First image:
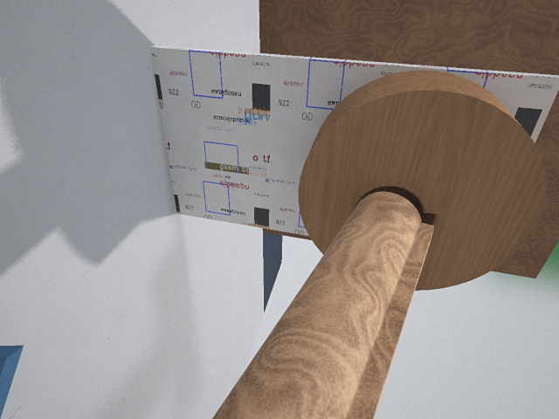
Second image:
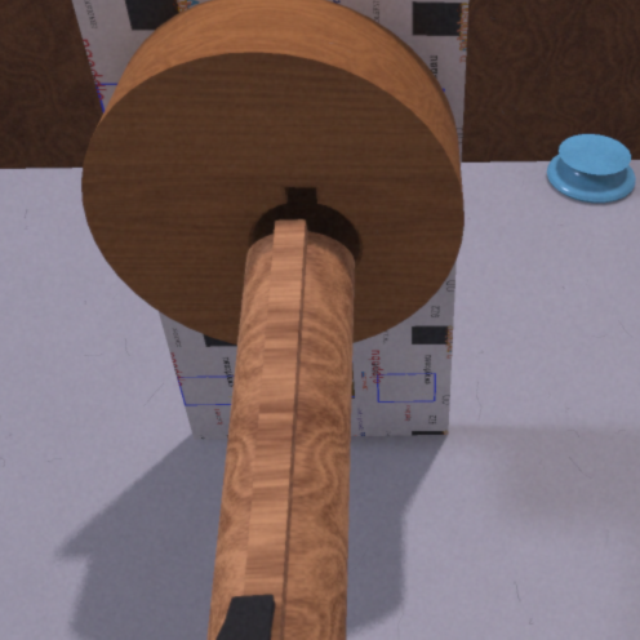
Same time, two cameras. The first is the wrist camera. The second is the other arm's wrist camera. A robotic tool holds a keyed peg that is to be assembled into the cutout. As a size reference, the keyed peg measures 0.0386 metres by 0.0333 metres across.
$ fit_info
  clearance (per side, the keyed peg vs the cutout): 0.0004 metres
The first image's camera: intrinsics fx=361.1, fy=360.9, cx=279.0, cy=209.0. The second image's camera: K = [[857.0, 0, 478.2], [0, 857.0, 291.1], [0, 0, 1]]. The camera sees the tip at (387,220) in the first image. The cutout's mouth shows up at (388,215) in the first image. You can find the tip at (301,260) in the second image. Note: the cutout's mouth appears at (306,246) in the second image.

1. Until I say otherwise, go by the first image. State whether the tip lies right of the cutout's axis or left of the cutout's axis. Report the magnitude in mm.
0.6 mm left
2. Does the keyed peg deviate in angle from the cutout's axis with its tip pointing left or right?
Right
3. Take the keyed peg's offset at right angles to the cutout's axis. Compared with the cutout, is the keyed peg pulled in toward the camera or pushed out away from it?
Pulled in
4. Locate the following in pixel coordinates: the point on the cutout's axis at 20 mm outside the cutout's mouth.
(388,238)
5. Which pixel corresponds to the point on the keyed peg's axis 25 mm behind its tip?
(373,248)
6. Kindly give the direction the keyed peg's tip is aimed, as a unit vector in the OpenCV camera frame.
[0.48, -0.48, 0.73]
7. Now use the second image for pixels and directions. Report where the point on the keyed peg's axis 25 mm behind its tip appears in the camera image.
(296,329)
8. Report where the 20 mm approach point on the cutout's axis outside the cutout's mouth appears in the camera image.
(300,288)
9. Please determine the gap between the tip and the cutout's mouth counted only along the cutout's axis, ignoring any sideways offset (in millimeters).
5.9
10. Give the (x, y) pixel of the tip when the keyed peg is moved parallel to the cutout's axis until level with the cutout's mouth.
(302,248)
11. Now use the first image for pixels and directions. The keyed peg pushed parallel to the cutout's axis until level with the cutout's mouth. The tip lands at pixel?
(387,213)
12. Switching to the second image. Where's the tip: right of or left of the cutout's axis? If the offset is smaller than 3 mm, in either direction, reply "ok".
ok
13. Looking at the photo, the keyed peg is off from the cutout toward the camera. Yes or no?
No
